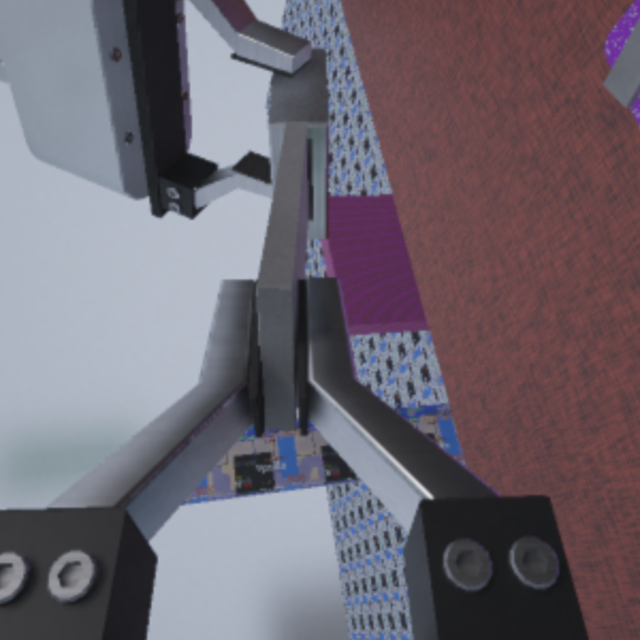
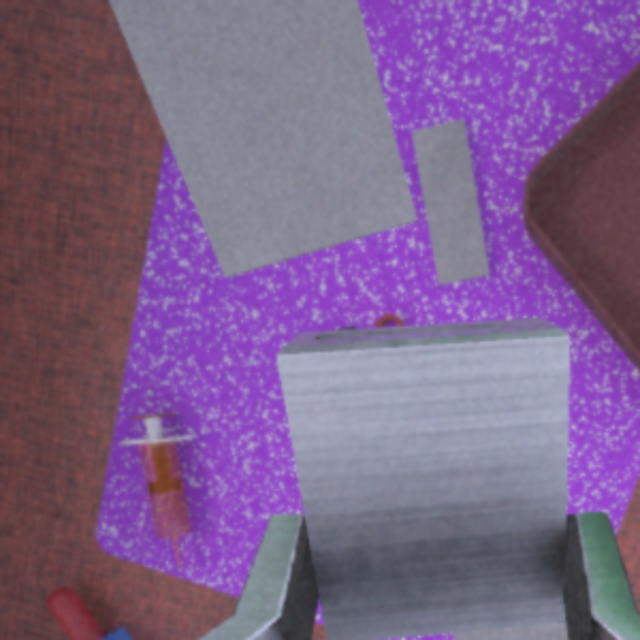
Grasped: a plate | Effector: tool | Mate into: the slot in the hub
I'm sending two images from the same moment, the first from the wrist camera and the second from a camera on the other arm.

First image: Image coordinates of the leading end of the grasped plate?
[297, 173]
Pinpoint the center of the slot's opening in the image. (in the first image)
[303, 181]
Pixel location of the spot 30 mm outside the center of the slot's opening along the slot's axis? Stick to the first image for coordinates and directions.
[302, 244]
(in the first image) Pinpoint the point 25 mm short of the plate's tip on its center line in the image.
[293, 211]
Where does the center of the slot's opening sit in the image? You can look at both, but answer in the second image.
[410, 330]
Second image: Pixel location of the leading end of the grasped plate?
[323, 249]
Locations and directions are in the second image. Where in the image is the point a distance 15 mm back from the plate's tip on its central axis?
[285, 139]
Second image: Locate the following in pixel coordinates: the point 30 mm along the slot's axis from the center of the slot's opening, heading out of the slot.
[392, 118]
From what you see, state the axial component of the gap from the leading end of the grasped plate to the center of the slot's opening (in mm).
13.1
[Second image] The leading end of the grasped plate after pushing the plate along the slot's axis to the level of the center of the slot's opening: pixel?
[335, 336]
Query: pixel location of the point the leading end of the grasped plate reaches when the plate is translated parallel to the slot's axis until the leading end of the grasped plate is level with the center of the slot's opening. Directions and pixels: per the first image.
[298, 148]
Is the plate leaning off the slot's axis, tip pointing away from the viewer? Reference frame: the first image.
yes
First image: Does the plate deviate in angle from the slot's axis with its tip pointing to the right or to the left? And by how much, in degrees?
1.7 deg right
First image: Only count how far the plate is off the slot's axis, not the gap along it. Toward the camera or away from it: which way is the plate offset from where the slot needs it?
Toward
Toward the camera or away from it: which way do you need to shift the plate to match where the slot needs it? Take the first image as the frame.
Away
